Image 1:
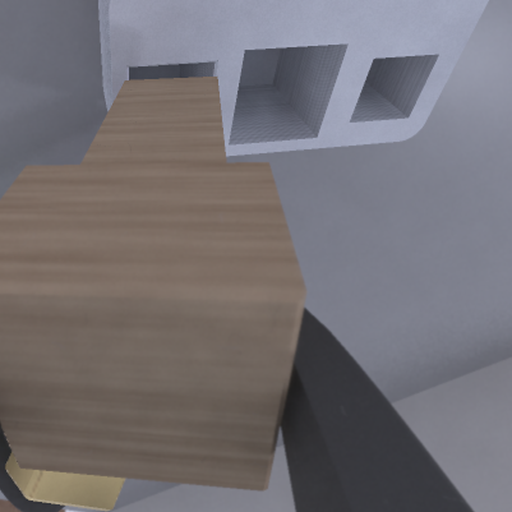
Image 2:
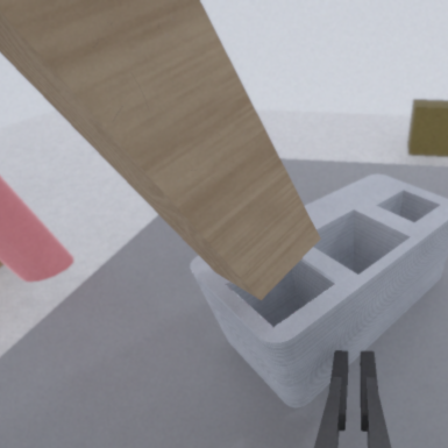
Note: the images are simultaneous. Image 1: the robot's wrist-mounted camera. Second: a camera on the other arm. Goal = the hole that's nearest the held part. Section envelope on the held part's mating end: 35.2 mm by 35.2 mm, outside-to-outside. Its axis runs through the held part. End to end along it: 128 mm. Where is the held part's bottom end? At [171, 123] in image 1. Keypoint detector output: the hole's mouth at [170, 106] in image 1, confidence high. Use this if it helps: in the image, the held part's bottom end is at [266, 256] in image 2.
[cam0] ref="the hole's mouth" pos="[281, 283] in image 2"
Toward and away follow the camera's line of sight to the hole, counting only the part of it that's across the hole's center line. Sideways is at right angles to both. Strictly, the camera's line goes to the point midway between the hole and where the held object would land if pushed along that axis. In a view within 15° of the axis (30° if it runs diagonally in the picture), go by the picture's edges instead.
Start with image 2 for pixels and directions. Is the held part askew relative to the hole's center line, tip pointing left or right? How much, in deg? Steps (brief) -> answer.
Tip at [266, 256]
50 mm back along its center line: [181, 140]
If it were straight, that would be at [233, 127]
The difference has a component of 54.4 px left
At about 3.52 px/mm, that's 54.4 / 3.52 = 15.5 mm
Its rear end leans asin(15.5 / 50) = 18° that way, so its tip points right
Answer: right, 18 deg

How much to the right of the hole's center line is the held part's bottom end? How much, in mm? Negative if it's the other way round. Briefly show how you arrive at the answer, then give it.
Tip at [266, 256], hole at [281, 283]
Gap along the axis ≈ 17.1 mm
Pushed straight in, it lands at [274, 284]
Its miss has a component of 7.6 px left
Scale that way ≈ 2.18 px/mm
Offset = 7.6 / 2.18 = 3.5 mm
Answer: -3.5

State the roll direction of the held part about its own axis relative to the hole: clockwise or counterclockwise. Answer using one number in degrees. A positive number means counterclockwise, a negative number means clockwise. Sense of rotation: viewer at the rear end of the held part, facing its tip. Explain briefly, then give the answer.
Across its tip, its midline runs from [236, 285] to [294, 230]
Matched to the hole, that would run from [234, 284] to [295, 230]
So it's rolled about 4° counterclockwise
Answer: 4

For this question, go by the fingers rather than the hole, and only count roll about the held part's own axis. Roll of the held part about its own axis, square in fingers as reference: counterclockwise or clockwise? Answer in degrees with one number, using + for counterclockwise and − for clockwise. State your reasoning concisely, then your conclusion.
Across its tip, its midline runs from [236, 285] to [294, 230]
Square in the fingers, that would run from [236, 285] to [294, 230]
So it's rolled about 0°
Answer: 0
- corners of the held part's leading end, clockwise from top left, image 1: [124, 80], [217, 76], [215, 162], [132, 163]
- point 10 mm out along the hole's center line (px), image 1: [175, 117]
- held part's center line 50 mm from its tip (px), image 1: [162, 180]
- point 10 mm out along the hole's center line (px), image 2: [278, 267]
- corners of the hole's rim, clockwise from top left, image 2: [227, 284], [288, 250], [335, 282], [273, 325]
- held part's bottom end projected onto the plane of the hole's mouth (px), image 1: [163, 103]
